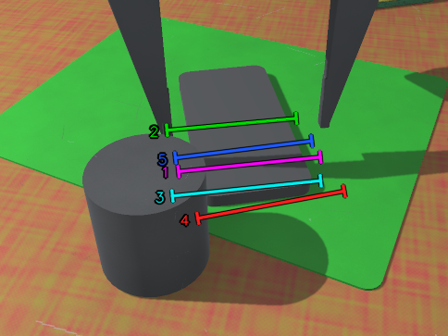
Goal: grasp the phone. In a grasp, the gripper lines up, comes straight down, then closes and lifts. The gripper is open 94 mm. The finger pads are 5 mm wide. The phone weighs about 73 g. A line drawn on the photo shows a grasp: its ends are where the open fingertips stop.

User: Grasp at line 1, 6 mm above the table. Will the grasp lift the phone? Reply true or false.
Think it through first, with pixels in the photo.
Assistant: Open fingertips: (178, 171) and (320, 157)
Way in: clear.
The fingers overlap it by 3 mm from their tips.
Width at the pads: 70 mm
Once gripped, the pads press on it head-on.
Weight: about 73 g
Center of mass: (236, 125), 45 mm horizontally from the middle of where it's gripped
The pads can hold that.
Answer: true
